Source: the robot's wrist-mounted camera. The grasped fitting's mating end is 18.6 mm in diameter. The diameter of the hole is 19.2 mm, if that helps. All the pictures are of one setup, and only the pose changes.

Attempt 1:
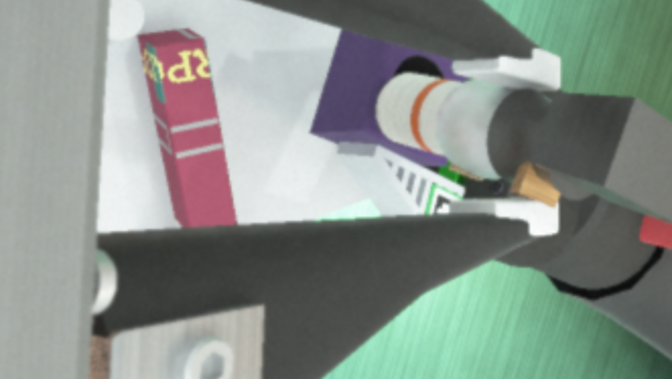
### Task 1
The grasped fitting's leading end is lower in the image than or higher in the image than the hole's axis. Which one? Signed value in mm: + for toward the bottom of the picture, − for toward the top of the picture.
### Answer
+4.5
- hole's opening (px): (420, 89)
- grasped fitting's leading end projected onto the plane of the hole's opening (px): (384, 109)

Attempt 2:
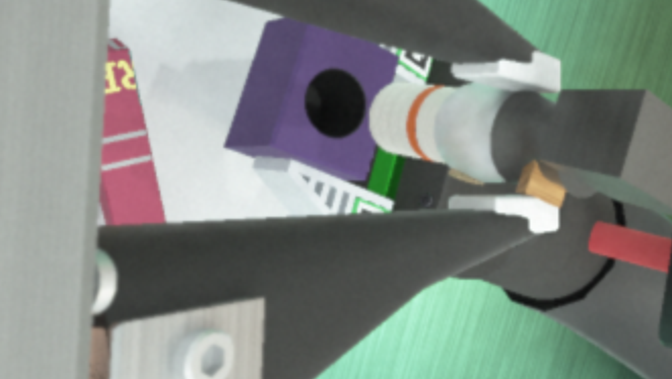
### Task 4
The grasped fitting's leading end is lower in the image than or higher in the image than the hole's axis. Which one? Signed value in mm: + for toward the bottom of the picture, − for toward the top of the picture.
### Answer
+5.0
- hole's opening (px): (336, 103)
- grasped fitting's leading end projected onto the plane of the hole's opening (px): (344, 120)

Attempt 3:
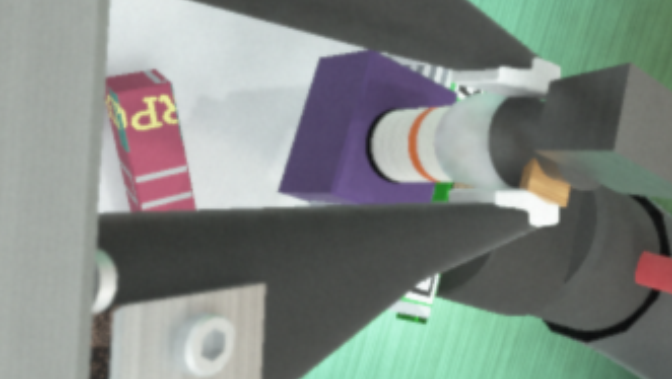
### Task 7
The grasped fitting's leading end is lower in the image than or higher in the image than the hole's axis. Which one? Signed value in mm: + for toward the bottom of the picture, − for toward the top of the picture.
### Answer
0.0
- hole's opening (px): (396, 145)
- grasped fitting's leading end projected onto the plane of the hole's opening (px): (396, 145)

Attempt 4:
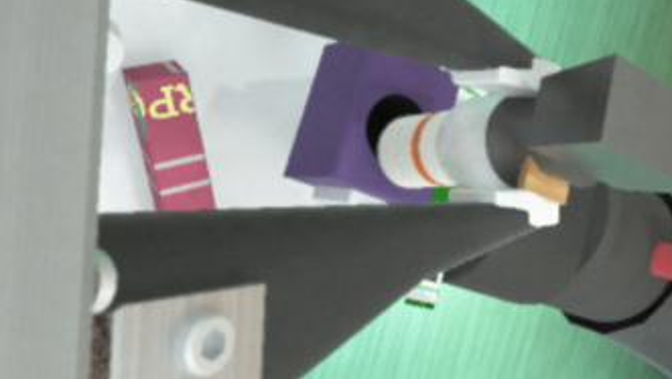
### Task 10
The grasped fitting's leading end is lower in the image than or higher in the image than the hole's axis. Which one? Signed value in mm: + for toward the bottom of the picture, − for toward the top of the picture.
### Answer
+6.0
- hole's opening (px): (397, 130)
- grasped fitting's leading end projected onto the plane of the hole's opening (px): (401, 152)

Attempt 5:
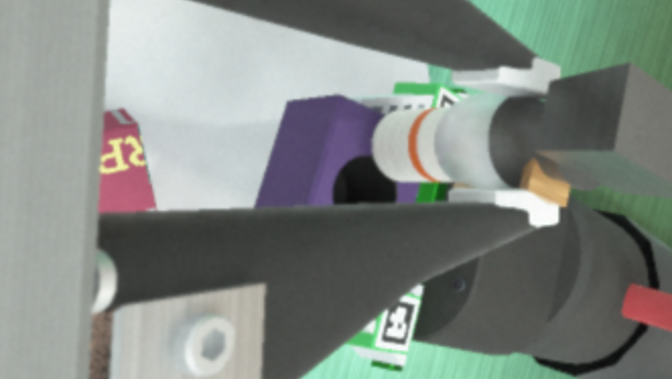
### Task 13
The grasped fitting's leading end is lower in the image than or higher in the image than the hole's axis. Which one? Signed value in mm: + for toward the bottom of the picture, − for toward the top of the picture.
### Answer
-12.2
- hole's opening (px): (366, 193)
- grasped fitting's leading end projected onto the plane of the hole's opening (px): (395, 145)

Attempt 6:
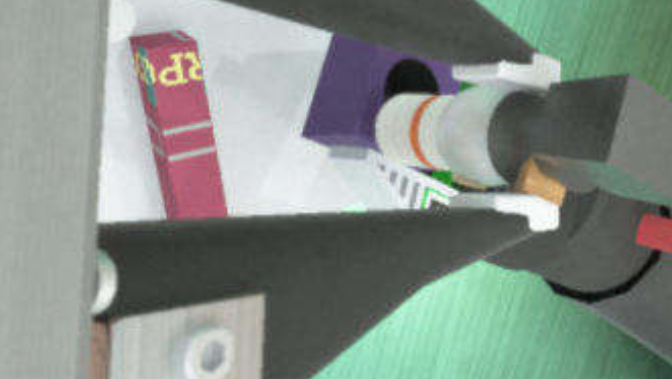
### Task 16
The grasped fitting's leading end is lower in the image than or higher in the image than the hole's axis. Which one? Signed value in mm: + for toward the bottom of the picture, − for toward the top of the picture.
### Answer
+9.7
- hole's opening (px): (413, 92)
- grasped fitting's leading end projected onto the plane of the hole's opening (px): (385, 130)

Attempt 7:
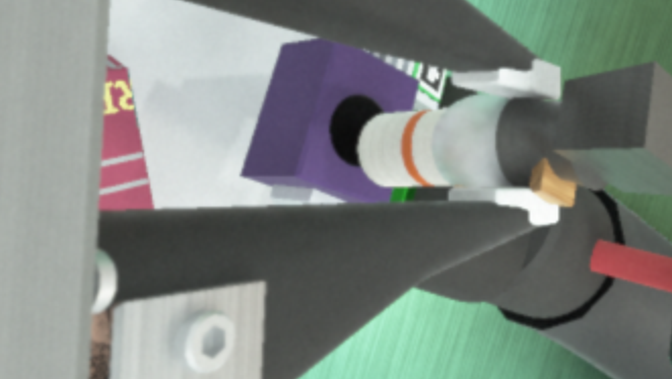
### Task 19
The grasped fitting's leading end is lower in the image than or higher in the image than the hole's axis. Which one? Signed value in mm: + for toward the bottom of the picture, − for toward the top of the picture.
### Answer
+5.3
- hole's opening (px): (360, 130)
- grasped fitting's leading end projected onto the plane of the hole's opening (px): (352, 150)

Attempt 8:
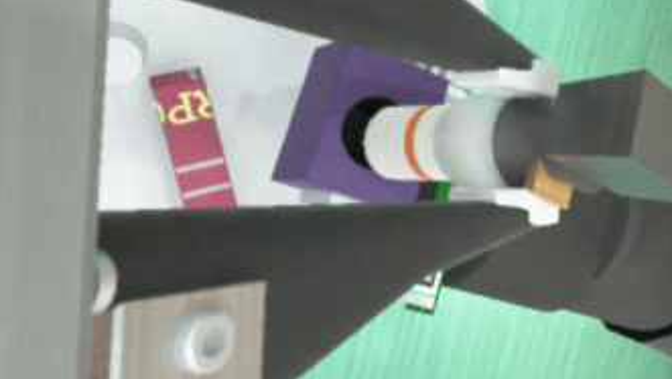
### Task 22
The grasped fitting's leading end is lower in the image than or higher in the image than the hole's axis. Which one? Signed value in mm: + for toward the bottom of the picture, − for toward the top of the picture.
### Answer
+2.8
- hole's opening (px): (377, 133)
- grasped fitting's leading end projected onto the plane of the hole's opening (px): (384, 143)
